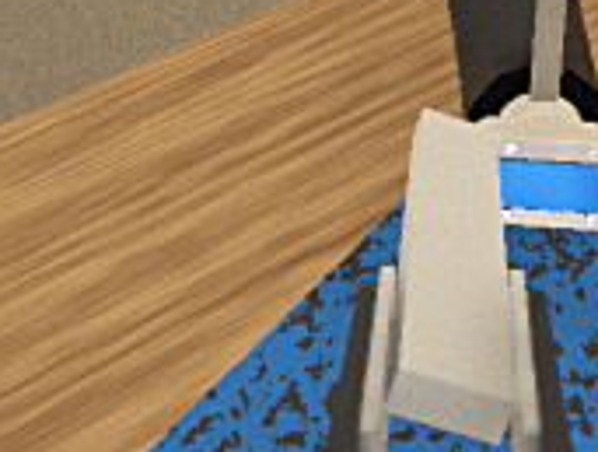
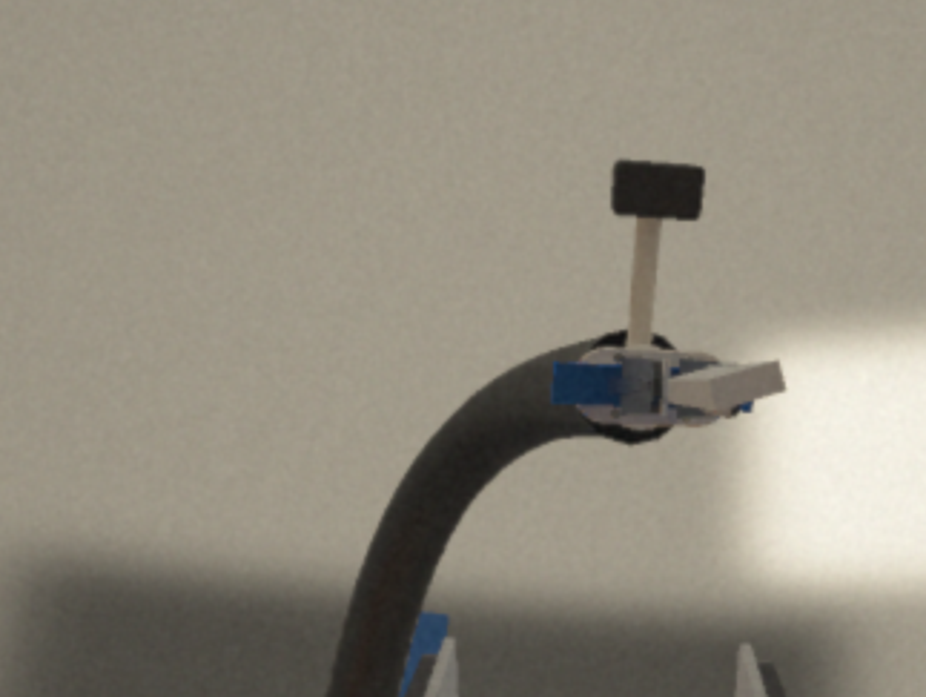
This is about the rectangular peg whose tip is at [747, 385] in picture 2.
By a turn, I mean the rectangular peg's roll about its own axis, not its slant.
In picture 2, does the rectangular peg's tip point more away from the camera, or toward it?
Toward
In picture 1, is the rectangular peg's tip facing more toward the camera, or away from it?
Away
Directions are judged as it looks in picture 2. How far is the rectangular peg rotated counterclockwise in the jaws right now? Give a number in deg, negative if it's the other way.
+18
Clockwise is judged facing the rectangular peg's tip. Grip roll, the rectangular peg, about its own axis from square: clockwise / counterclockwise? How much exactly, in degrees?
18° counterclockwise
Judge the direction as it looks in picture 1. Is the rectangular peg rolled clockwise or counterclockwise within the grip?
Clockwise
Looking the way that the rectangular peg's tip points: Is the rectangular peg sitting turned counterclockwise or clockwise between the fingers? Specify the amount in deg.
18° clockwise
